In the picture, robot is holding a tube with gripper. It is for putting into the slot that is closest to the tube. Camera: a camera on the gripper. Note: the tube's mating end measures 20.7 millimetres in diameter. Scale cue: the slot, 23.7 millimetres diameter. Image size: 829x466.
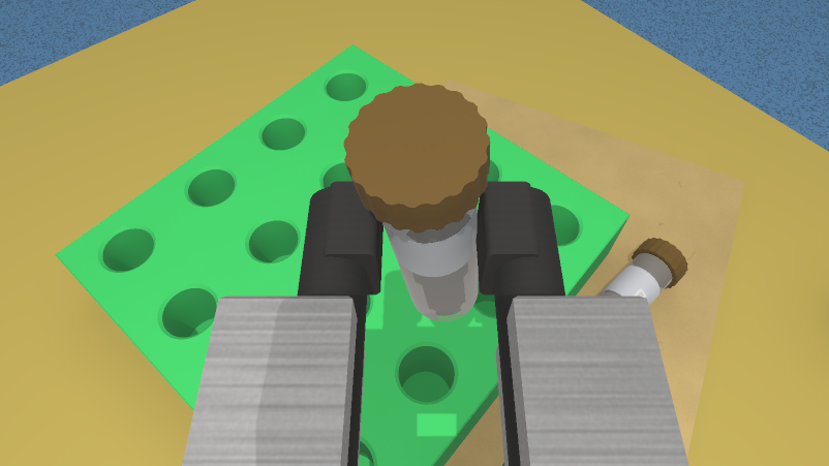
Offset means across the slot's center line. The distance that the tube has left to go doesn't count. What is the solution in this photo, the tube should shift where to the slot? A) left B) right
A

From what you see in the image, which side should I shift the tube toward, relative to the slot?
The left

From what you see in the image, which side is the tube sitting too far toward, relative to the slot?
The right

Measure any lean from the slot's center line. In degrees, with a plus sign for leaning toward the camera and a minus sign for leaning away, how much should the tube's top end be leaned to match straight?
-8°

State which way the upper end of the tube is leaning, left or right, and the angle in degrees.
Left, 5 degrees

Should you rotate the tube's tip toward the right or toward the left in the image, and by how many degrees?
Toward the left, 5°

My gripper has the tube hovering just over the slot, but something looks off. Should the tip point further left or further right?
Further left.

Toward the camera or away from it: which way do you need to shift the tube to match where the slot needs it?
Toward
